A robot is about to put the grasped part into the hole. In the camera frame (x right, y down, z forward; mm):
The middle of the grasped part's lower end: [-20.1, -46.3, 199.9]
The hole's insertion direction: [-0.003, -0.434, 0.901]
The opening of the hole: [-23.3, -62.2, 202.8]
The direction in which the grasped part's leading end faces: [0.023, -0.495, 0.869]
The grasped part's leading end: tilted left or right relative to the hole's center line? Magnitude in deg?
right, 1°
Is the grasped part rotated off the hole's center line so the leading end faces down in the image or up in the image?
up
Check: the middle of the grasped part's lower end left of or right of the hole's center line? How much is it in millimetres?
right, 3.2 mm
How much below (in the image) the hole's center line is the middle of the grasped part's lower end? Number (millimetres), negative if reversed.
13.1
